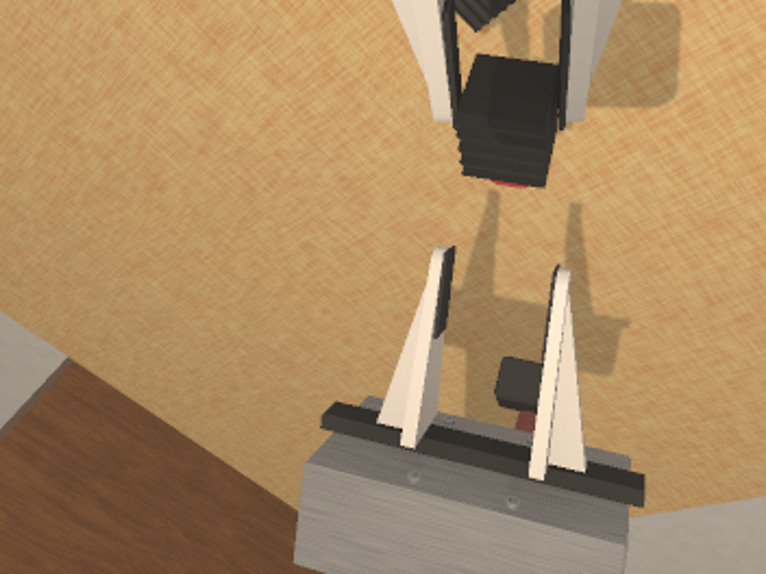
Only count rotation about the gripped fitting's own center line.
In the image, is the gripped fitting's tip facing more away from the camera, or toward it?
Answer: Away

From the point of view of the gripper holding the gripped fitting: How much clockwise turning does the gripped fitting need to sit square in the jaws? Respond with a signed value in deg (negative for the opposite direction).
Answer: -10.9
